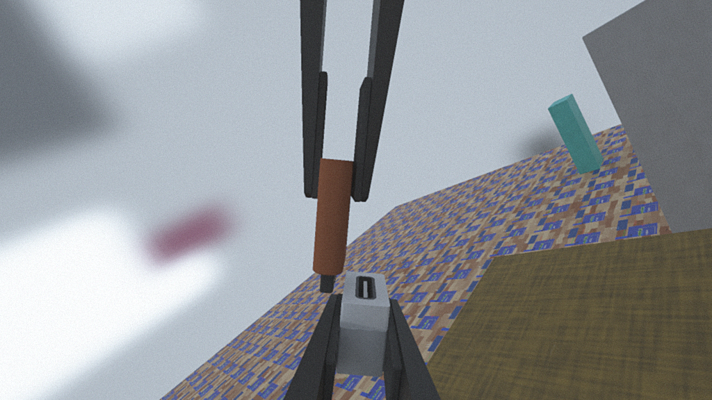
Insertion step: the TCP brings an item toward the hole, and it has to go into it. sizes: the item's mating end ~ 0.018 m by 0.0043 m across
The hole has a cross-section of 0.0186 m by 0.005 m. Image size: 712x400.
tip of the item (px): (328, 282)
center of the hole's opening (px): (365, 286)
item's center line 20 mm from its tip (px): (333, 228)
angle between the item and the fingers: 0 degrees
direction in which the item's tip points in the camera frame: [-0.09, 0.99, 0.13]
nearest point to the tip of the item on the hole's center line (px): (365, 286)
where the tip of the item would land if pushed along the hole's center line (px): (328, 283)
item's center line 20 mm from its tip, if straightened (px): (333, 228)
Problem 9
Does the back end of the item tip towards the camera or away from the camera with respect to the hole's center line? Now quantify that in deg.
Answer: 0 degrees
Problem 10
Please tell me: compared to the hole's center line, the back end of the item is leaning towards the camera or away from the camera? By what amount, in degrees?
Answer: 0 degrees
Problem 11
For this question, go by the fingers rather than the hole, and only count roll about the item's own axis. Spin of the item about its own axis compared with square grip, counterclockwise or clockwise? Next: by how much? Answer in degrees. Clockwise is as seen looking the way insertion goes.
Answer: 7 degrees clockwise
